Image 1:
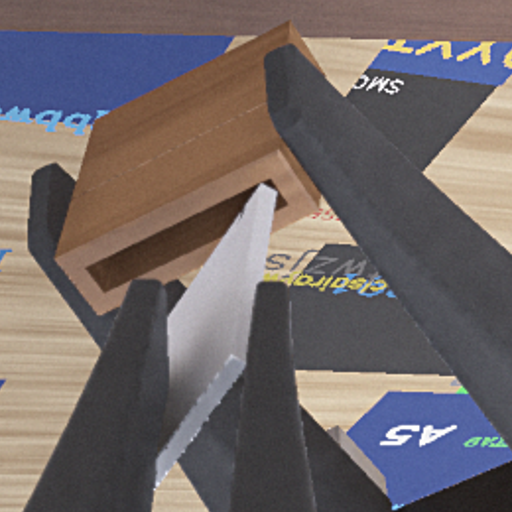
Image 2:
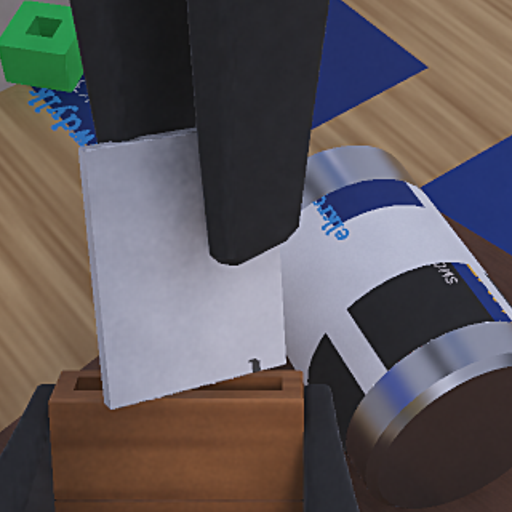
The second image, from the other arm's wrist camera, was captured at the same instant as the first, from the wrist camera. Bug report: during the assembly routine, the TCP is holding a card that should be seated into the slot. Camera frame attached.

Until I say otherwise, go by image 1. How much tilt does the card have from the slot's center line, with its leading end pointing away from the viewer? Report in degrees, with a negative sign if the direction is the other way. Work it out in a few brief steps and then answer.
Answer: If it were straight, the card would be seen about 34° from end-on
It's seen about 36° from end-on
Its tail end leans 36 - 34 = 2° away from the viewer, so its leading end points toward the viewer
=> -2
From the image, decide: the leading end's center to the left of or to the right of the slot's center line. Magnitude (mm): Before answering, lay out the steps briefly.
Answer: Leading end at x=219, y=257, slot at x=185, y=236
Gap along the axis ≈ 1.5 mm
Pushed straight in, it lands at x=220, y=250
Its miss has a component of 36.6 px to the right
Scale that way ≈ 8.34 px/mm
Offset = 36.6 / 8.34 = 4.4 mm
=> right, 4.4 mm
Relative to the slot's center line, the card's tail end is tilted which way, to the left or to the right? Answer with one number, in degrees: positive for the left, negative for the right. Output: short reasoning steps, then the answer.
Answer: Leading end at x=219, y=257
30 mm back along its center line: x=186, y=423
If it were straight, that would be at x=197, y=417
The difference has a component of 10.6 px to the left
At about 9.6 px/mm, that's 10.6 / 9.6 = 1.1 mm
Its tail end leans asin(1.1 / 30) = 2° that way, so its leading end points to the right
=> +2
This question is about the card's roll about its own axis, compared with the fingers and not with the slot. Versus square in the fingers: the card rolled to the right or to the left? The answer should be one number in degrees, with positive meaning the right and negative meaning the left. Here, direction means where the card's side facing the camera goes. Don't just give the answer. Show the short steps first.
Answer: Across its leading end, its midline runs from x=212, y=253 to x=227, y=261
Square in the fingers, that would run from x=210, y=256 to x=228, y=257
So it's rolled about 30° to the right
=> +30
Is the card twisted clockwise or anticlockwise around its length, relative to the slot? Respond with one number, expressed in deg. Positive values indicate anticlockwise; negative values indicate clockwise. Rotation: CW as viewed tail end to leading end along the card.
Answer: +29
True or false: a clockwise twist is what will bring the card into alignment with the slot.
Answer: True
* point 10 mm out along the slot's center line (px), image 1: x=177, y=284
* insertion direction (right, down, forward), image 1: [0.00, -0.49, 0.87]
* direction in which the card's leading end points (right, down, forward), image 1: [0.05, -0.52, 0.86]
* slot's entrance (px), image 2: x=179, y=383
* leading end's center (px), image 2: x=197, y=384
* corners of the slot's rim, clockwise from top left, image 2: x=78, y=377, x=282, y=377, x=282, y=390, x=73, y=390
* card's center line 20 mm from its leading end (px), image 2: x=185, y=230
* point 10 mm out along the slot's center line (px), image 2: x=176, y=309
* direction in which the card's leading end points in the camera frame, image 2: [0.05, 0.95, 0.32]
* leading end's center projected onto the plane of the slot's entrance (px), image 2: x=198, y=395
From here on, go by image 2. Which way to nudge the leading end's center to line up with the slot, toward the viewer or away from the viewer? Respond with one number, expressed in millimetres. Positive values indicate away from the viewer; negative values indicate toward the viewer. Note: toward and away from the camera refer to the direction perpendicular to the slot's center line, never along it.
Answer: +3.9
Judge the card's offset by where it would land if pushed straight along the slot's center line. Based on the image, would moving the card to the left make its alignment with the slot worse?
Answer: No
